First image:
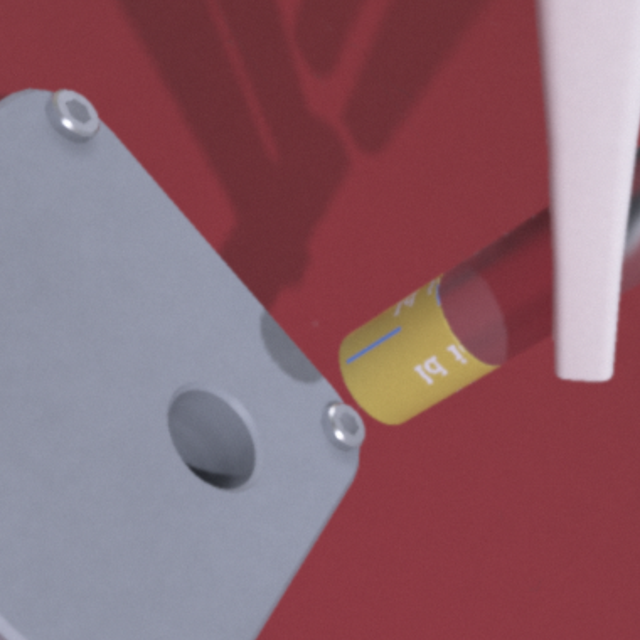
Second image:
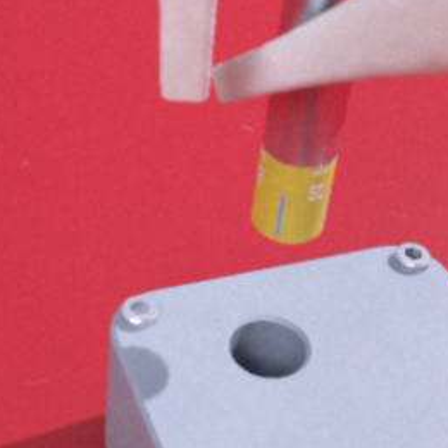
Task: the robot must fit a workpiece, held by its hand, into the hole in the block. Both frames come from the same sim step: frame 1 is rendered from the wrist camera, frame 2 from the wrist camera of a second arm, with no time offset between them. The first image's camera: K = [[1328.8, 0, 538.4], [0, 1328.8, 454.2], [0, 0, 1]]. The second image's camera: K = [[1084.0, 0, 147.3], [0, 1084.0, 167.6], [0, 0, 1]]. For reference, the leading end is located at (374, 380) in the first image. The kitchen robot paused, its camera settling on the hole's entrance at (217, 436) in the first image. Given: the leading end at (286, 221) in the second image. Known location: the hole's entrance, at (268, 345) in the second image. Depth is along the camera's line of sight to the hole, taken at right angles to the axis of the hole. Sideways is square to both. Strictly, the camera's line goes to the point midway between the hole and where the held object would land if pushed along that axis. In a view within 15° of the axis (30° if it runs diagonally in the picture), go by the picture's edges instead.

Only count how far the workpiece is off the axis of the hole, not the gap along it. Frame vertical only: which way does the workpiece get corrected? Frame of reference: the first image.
Toward the top
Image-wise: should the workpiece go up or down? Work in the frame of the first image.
Up
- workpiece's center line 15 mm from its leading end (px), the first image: (483, 312)
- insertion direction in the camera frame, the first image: [-0.77, 0.41, 0.49]
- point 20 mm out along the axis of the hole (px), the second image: (284, 250)
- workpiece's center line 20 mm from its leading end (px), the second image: (306, 108)
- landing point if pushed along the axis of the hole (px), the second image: (268, 328)
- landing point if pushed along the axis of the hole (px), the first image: (232, 467)
